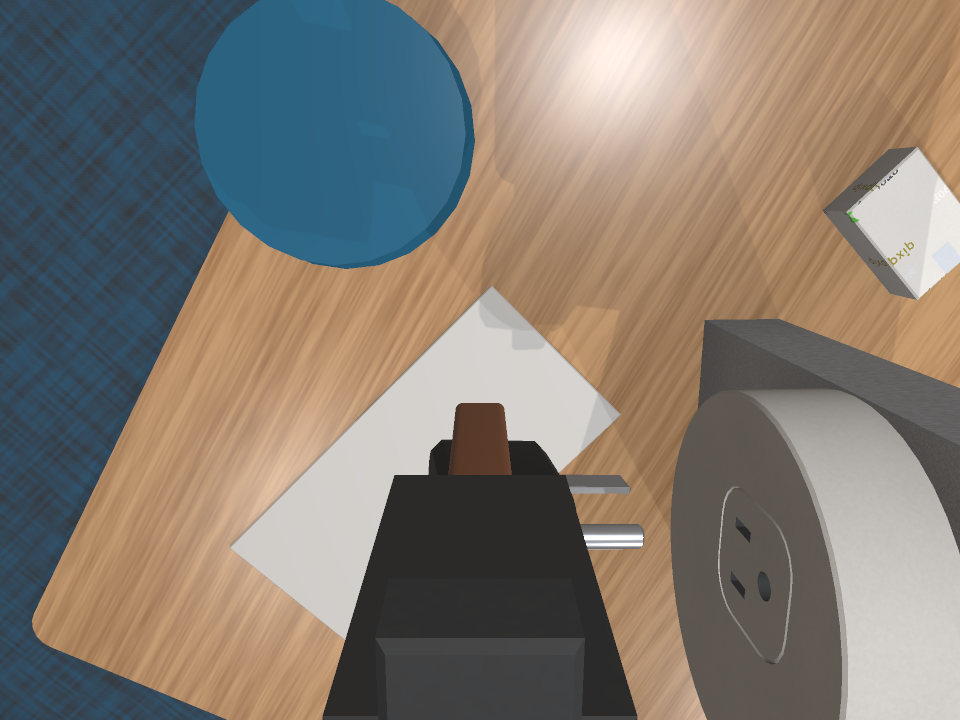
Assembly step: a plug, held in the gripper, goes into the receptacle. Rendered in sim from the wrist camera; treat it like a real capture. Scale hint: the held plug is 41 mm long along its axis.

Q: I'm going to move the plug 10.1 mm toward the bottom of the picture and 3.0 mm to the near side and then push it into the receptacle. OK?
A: No. Swing the plug's tail end 6 degrees to the far side, pivoting on its tip. Then make that move, and guide it straight in.

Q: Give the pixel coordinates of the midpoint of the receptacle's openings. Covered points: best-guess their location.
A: (750, 570)

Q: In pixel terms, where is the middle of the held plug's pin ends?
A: (630, 522)

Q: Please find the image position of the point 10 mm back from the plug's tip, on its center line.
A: (584, 522)

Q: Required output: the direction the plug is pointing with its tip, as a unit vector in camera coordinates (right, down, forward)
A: [0.99, 0.03, 0.15]

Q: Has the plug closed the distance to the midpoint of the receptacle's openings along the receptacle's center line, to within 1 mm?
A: no

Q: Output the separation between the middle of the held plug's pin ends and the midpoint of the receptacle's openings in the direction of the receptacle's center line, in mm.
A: 22.8 mm

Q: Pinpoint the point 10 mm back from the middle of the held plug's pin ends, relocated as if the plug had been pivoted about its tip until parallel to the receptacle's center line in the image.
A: (583, 524)

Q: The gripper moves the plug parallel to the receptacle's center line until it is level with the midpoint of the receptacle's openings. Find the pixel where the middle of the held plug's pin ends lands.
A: (738, 519)
